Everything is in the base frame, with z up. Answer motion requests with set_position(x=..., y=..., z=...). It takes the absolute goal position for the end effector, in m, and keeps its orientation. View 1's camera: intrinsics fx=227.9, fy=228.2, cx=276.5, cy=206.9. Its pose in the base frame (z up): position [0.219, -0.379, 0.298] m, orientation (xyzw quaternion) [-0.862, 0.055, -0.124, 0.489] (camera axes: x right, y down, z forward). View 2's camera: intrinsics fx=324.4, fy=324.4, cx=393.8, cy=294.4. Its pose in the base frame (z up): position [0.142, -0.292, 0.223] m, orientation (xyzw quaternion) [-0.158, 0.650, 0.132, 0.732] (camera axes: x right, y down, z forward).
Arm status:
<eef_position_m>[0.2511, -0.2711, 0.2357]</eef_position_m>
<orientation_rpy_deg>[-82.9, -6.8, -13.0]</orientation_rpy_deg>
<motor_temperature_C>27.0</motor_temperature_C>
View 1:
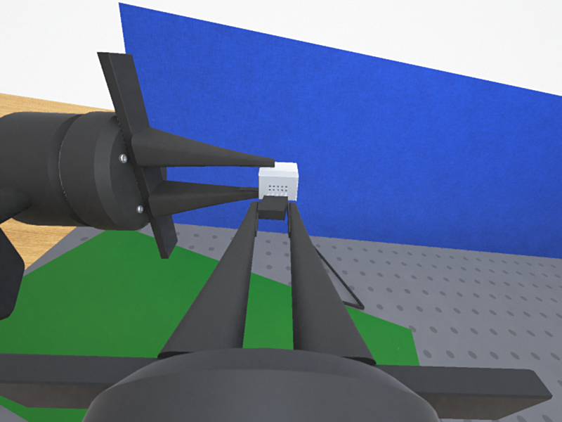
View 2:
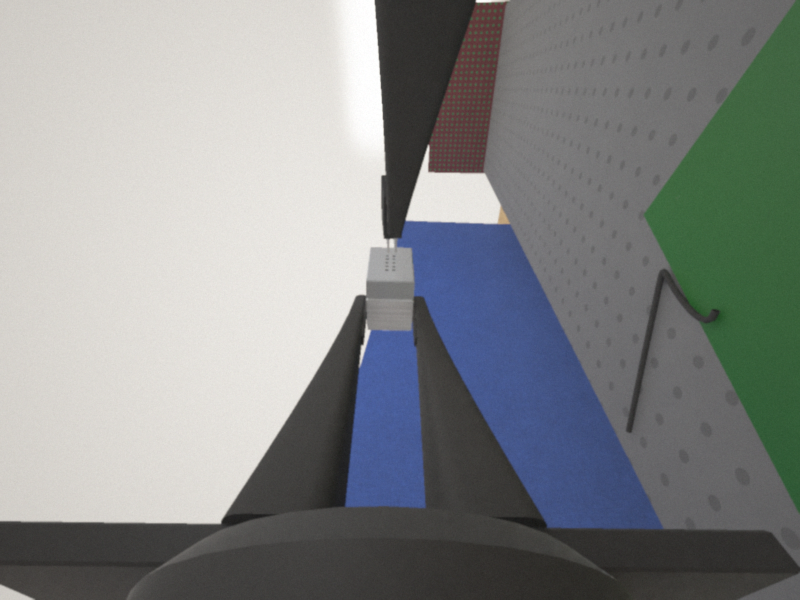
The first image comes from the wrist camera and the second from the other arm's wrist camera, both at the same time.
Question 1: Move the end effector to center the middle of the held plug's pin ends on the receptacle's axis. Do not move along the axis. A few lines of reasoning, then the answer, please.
Now at [0.2511, -0.2711, 0.2357]
Move by [-0.0001, 0.0000, -0.0001]
x: 0.2511 - 0.0001 = 0.2510
y: -0.2711 + 0.0000 = -0.2711
z: 0.2357 - 0.0001 = 0.2356
=> set_position(x=0.2510, y=-0.2711, z=0.2356)
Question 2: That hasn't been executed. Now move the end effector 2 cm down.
set_position(x=0.2511, y=-0.2711, z=0.2157)
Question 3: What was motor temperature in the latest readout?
27.0 C
